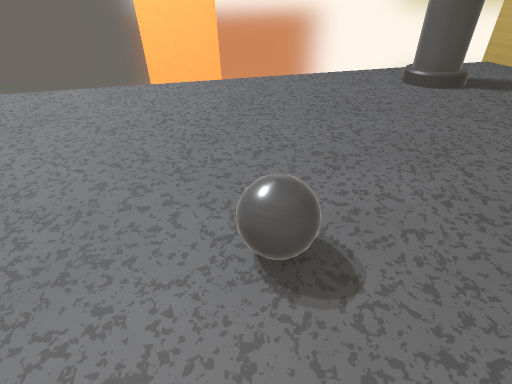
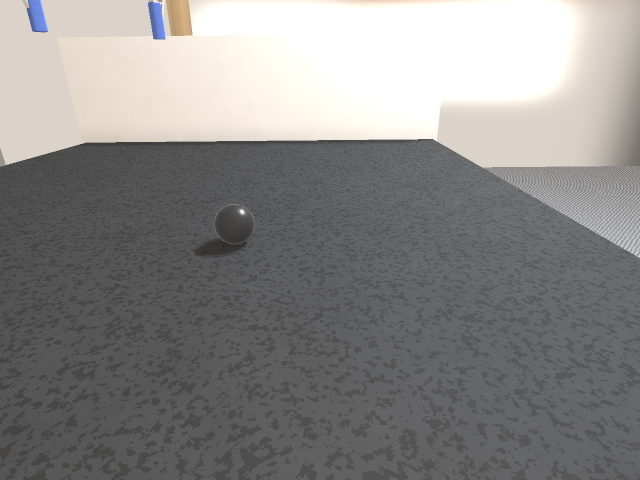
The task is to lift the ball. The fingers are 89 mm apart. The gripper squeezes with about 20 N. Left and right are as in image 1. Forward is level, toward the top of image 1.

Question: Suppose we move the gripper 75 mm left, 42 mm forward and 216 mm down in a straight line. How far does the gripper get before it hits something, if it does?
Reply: About 224 mm
